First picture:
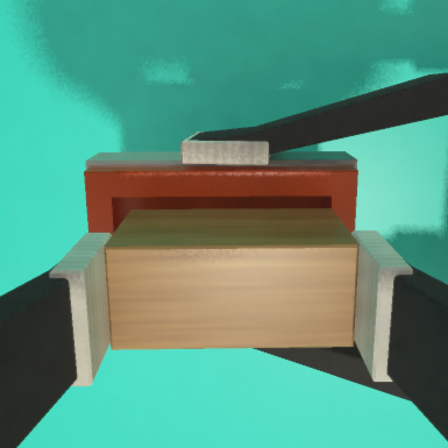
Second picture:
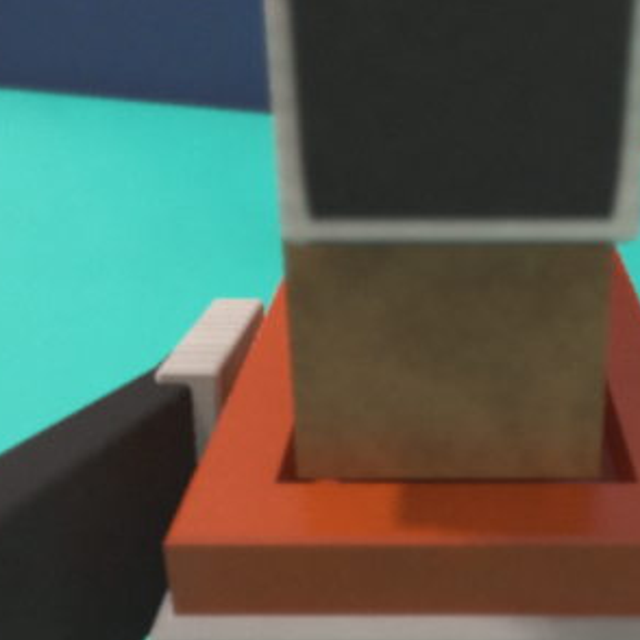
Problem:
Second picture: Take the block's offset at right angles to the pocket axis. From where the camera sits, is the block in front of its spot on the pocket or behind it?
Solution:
in front
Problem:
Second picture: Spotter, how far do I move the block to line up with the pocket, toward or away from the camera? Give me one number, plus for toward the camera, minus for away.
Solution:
-2 mm
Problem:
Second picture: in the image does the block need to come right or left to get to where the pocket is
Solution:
right
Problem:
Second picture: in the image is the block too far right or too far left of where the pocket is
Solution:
too far left
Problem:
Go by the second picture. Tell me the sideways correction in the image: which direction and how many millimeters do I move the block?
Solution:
Right, 1 mm
